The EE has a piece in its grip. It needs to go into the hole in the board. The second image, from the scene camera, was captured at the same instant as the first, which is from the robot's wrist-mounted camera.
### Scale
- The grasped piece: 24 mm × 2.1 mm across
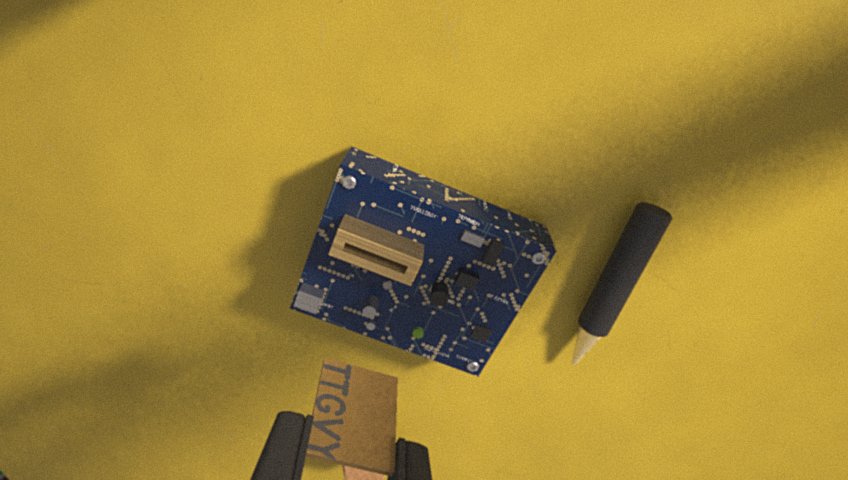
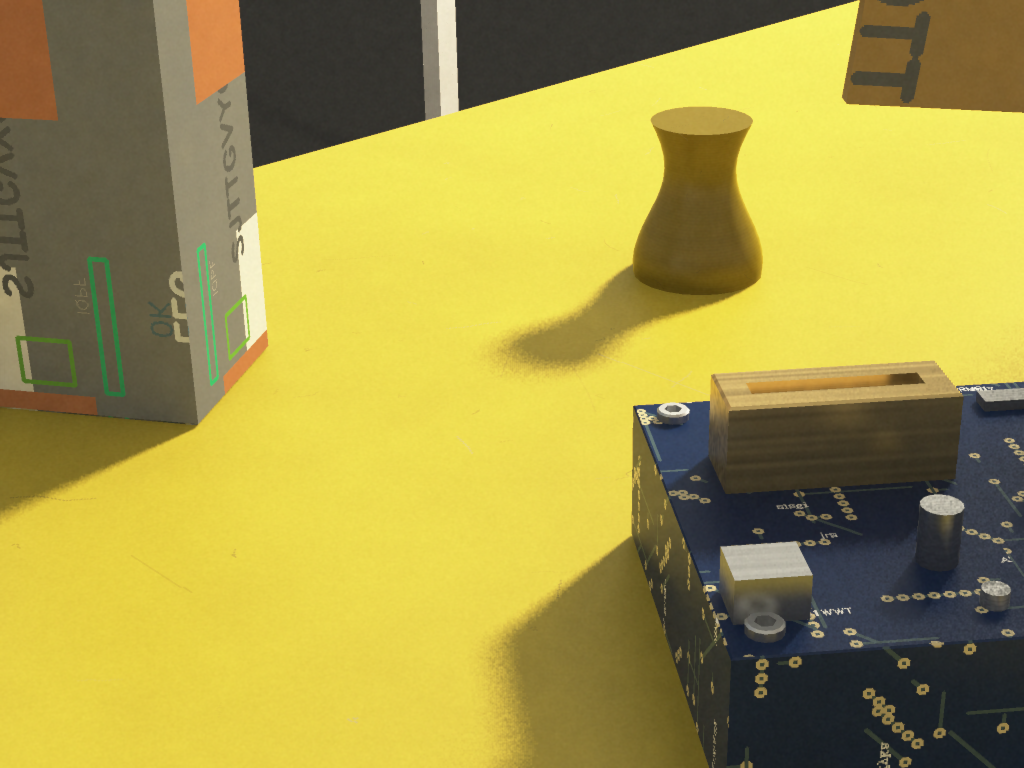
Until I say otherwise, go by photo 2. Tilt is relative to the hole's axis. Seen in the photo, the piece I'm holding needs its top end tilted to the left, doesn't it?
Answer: Yes
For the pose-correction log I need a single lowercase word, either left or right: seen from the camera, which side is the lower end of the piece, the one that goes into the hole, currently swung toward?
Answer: left
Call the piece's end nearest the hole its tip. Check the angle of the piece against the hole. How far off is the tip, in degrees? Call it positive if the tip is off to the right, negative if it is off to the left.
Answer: -6.6°
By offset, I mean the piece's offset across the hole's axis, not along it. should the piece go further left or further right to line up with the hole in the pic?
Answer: further left
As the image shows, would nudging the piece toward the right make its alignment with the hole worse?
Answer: Yes
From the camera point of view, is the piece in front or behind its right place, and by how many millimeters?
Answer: In front, 10.6 mm
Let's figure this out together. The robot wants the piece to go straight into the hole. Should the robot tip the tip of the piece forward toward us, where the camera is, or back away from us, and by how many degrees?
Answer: Forward toward us, 2.4 degrees.
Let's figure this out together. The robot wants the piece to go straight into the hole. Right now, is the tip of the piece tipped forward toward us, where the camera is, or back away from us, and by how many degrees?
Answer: Back away from us, 2.4 degrees.
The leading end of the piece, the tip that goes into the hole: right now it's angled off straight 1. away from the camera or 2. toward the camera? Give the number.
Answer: 1
